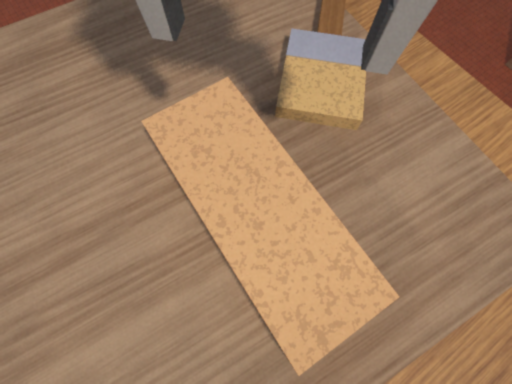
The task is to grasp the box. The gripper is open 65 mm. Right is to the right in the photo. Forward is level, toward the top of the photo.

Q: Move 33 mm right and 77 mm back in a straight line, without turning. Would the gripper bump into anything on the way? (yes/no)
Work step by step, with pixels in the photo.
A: Path of the gripper's tip: (269, 43) to (398, 263)
Height above the table: 102 mm to 102 mm
Nothing is in the way.
Answer: no
